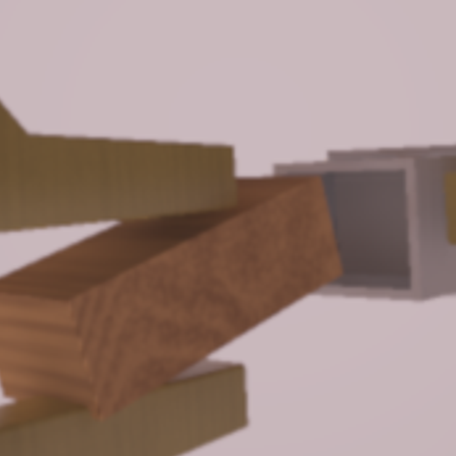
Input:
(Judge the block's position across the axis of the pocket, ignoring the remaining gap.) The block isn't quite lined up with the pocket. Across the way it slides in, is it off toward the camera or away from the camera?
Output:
away

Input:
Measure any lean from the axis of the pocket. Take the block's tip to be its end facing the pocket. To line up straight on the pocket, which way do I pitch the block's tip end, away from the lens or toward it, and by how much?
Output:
Away from the lens, 6°

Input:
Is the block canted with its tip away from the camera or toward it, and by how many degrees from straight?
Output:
Tip toward the camera, 6°

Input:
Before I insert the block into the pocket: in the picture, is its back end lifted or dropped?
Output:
Dropped

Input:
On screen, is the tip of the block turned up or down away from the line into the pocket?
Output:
up

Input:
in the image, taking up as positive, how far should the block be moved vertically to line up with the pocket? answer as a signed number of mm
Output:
-1.9 mm

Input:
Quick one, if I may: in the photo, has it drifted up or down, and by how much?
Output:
Up, 1.9 mm
